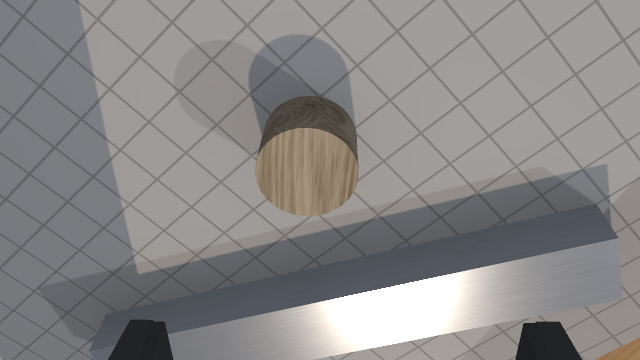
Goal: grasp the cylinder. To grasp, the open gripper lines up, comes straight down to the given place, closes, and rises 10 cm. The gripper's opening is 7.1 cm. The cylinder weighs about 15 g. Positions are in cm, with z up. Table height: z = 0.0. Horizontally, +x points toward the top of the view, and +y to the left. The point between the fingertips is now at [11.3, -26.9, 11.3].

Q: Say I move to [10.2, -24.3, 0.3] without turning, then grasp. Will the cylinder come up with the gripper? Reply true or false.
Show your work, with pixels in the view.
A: Open fingertips: [177, 145] and [365, 143]
Their height above the table: 0.3 cm
Way in: clear.
The fingers overlap it by 2.2 cm from their tips.
Width at the pads: 3.4 cm
Once gripped, the pads press on it head-on.
Weight: about 15 g
Center of mass: [308, 155], 0.0 cm horizontally from the middle of where it's gripped
The pads can hold that.
Answer: true

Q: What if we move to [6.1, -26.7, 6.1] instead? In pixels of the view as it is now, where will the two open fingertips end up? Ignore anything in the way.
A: [224, 338] and [439, 339]

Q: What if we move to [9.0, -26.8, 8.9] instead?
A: [203, 343] and [473, 344]

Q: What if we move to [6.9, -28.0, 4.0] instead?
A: [270, 277] and [472, 277]
